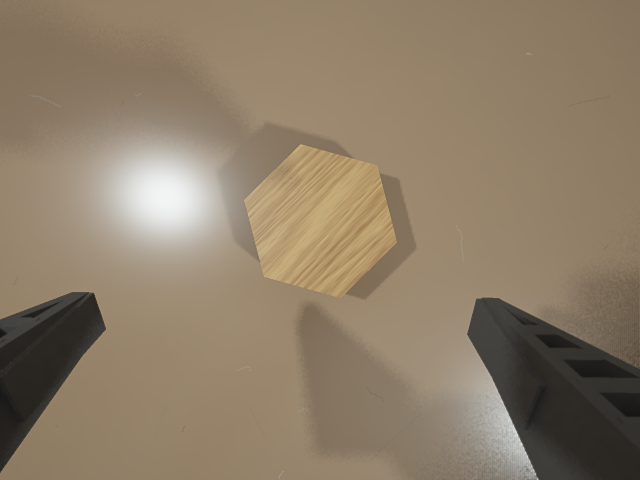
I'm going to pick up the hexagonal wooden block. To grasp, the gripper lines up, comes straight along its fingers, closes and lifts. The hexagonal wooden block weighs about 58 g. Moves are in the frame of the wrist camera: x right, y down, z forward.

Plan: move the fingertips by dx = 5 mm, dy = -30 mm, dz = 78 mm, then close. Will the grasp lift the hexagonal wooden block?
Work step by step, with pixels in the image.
Open fingertips: (209, 221) and (412, 224)
Their height above the table: 17 mm
Way in: clear.
The fingers overlap it by 10 mm from their tips.
Width at the pads: 75 mm
Once gripped, the pads press on it about 5° from head-on.
Weight: about 58 g
Center of mass: (320, 222)
The pads can hold that.
Answer: Yes.

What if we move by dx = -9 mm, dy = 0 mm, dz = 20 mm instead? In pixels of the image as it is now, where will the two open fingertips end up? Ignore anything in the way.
(114, 298) and (419, 303)

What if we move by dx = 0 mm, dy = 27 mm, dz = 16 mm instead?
(132, 382) and (449, 387)

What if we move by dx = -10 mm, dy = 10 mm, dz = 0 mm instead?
(65, 345) and (435, 350)

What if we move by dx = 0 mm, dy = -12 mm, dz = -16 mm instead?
(56, 274) and (502, 280)

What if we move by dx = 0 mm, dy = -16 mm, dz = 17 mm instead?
(134, 252) and (447, 257)

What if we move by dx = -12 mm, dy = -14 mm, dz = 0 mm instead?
(60, 261) and (430, 266)

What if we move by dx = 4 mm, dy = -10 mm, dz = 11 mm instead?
(134, 272) and (467, 277)

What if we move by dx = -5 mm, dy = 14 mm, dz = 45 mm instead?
(160, 321) and (411, 324)
